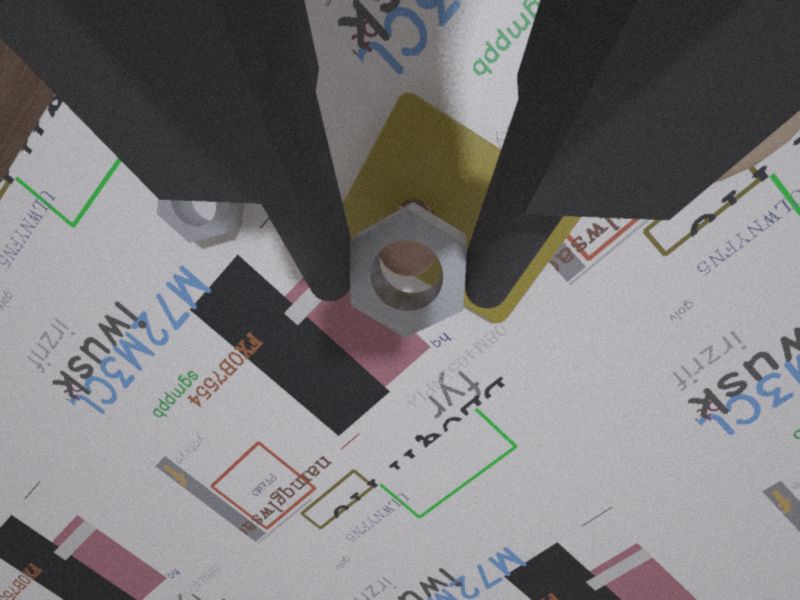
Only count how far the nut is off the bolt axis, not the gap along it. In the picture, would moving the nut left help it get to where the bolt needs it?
Yes
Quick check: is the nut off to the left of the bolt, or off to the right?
It's off to the right.
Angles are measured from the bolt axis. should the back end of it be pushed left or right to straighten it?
right
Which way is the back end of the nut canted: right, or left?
It's canted left.
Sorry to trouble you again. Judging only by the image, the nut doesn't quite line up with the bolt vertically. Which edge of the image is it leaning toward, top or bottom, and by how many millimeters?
Bottom, 3.5 mm
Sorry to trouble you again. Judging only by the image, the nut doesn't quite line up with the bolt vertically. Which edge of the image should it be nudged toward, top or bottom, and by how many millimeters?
Top, 3.5 mm
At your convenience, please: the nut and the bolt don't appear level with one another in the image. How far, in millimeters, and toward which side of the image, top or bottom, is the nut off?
Toward the bottom, 3.5 mm
